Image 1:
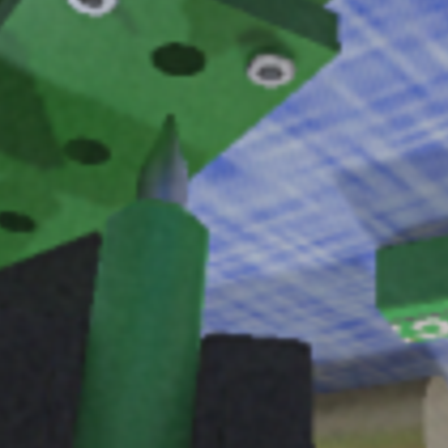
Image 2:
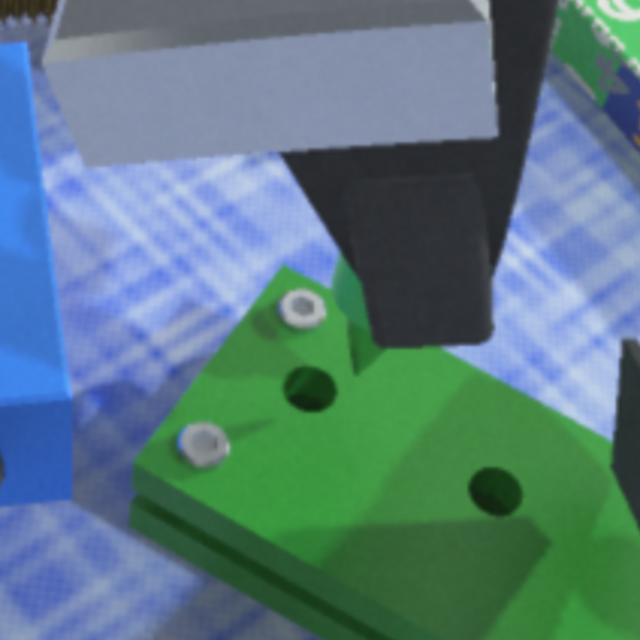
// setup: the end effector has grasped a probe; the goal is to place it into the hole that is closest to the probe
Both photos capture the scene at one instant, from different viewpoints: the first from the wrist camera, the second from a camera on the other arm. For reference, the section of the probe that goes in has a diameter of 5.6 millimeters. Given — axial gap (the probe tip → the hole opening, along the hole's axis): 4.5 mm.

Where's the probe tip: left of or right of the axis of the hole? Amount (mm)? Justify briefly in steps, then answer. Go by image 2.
Tip at (356, 372), hole at (309, 389)
Gap along the axis ≈ 4.5 mm
Pushed straight in, it lands at (349, 395)
Its miss has a component of 40.1 px right
Scale that way ≈ 8.89 px/mm
Offset = 40.1 / 8.89 = 4.5 mm
So: right, 4.5 mm
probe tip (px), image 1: (170, 115)
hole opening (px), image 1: (178, 60)
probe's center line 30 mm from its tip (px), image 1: (141, 363)
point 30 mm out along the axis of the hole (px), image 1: (152, 302)
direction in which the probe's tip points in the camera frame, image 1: [0.10, -0.76, 0.64]
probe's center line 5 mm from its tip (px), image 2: (365, 346)
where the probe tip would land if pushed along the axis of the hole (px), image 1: (174, 83)
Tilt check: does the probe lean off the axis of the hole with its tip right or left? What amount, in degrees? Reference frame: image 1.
0°
